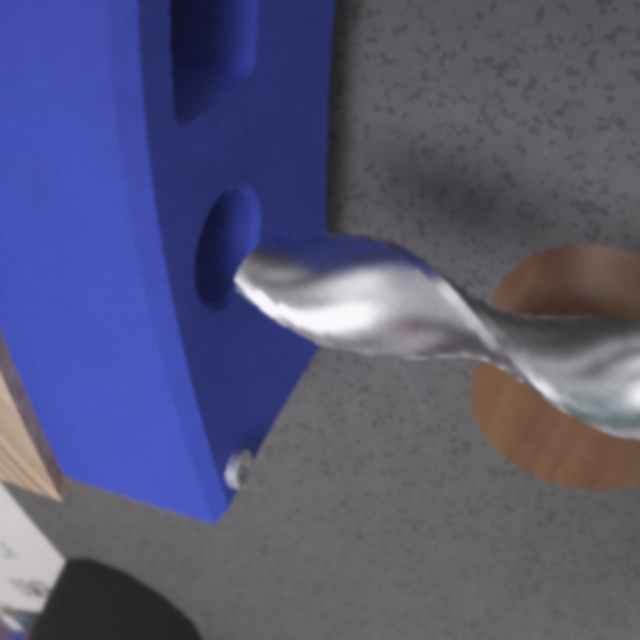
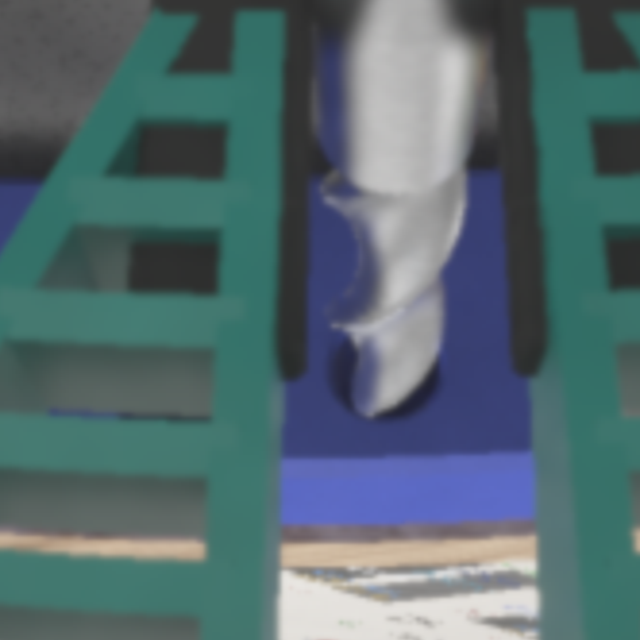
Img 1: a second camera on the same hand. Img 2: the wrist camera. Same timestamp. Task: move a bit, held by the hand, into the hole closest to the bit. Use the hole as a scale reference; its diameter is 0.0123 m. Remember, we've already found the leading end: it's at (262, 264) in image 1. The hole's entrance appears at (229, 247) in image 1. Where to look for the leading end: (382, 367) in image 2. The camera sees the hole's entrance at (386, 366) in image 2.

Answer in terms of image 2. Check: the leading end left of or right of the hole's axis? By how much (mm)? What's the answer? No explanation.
left, 0.4 mm

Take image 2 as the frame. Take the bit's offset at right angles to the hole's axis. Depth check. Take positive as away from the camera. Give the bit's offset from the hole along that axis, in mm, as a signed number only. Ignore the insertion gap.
-1.7

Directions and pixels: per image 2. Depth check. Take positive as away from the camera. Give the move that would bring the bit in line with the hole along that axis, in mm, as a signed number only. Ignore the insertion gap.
+1.7

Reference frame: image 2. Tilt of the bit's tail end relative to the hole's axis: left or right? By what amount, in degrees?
right, 4°
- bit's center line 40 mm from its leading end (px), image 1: (617, 374)
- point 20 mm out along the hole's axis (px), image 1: (391, 282)
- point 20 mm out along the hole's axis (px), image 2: (374, 309)
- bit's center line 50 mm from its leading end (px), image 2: (393, 184)
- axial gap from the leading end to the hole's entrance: 5.4 mm
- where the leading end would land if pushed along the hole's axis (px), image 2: (385, 381)
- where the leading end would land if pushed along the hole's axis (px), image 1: (220, 256)

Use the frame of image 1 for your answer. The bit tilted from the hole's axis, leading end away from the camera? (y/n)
no

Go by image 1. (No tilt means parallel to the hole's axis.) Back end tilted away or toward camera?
away

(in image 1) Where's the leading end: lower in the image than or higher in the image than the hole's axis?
lower
